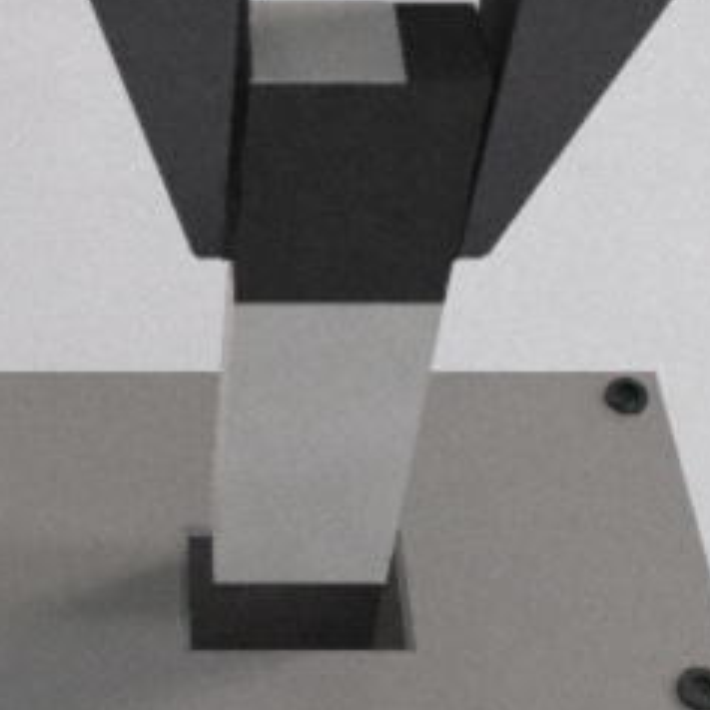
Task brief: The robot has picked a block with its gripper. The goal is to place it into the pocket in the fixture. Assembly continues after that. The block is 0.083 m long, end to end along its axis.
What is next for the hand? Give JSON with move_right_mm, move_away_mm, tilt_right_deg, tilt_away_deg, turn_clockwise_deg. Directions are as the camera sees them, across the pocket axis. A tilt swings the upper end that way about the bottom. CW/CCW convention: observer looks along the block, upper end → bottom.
{"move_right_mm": 0.4, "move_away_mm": -0.5, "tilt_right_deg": 0, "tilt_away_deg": 2, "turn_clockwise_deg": 0}
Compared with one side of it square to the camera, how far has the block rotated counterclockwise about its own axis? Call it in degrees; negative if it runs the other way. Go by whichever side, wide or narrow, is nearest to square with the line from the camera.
10
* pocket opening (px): (294,587)
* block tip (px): (296,546)
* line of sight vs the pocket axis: 33°
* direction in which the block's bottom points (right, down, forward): [0.00, 0.68, 0.74]
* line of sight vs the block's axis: 32°
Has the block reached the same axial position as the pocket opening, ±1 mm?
no
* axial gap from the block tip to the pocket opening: 8.3 mm
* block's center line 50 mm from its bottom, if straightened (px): (329,270)
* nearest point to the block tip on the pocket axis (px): (299,549)
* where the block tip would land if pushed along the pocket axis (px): (292,583)
